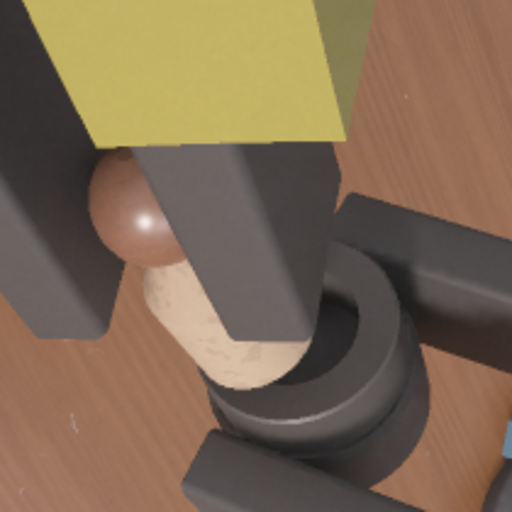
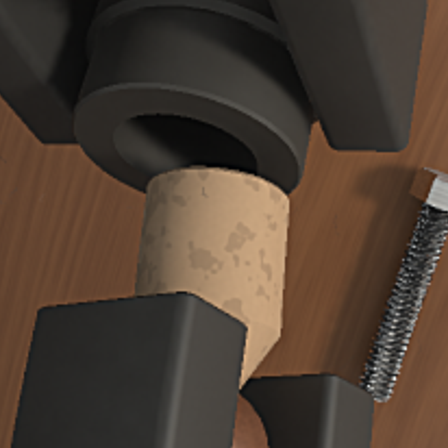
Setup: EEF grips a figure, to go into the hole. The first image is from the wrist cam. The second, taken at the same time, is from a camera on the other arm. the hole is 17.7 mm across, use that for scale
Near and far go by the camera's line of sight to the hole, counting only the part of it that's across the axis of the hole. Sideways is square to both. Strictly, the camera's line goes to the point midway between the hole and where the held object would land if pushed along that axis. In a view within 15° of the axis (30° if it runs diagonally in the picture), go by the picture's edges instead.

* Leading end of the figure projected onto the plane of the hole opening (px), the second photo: (224, 167)
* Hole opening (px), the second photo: (185, 155)
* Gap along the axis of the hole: 3.4 mm
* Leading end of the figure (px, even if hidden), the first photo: (256, 331)
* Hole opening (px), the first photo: (294, 324)

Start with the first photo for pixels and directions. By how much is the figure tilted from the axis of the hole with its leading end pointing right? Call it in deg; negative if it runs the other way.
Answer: 7

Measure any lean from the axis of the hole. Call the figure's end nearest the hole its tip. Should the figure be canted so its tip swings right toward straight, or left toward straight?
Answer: Left
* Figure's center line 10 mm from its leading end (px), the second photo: (210, 277)
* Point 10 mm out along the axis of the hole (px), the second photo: (166, 234)
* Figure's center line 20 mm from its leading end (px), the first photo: (191, 244)

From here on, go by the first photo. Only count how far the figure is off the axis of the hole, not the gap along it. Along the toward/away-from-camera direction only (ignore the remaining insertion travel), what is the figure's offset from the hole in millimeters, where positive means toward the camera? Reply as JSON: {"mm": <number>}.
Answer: {"mm": 0.6}

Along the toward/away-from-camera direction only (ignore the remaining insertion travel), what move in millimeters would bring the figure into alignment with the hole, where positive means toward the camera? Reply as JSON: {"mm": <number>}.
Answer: {"mm": -0.6}
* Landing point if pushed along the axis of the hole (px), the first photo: (263, 344)
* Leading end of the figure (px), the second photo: (218, 193)
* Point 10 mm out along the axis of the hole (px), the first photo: (276, 284)

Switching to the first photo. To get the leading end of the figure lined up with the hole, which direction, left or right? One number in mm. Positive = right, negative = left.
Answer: 4.8

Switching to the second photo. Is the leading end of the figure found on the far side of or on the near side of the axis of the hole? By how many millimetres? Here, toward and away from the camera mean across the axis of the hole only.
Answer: 0.5 mm to the far side
